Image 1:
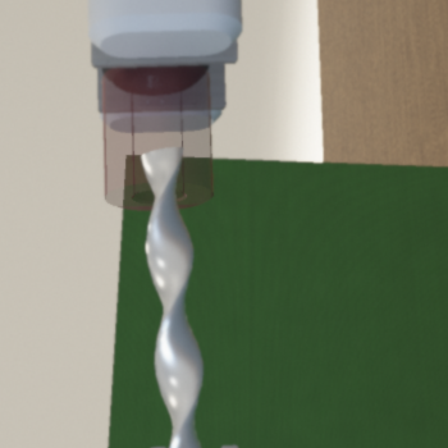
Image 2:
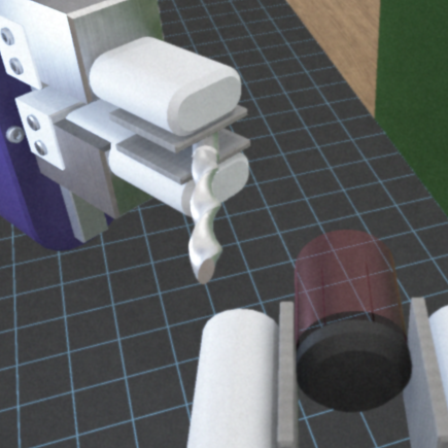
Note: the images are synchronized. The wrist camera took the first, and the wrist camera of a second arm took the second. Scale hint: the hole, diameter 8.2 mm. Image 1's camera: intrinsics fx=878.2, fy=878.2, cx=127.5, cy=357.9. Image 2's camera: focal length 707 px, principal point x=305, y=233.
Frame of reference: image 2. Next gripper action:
Tilt the held cutter's back end 5.6° right and 3.1° closer to the camera, pivoting on its leading end. Shift the held cutter 24.5 mm right and 1.9 mm closer to the camera. Then guide it straight in.
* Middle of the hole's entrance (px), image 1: x=159, y=197
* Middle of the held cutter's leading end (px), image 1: x=162, y=153
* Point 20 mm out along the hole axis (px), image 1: x=162, y=320
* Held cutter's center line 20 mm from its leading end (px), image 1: x=173, y=297
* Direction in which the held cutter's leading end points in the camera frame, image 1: [-0.07, -0.98, 0.18]
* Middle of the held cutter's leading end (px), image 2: x=206, y=271
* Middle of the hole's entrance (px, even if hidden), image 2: x=344, y=269
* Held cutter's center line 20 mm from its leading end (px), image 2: x=206, y=209
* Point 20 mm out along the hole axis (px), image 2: x=338, y=203
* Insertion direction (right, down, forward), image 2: [0.02, 0.62, -0.79]
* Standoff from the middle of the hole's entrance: 0.6 mm
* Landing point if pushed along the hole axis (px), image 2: x=205, y=273
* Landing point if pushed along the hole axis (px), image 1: x=161, y=148
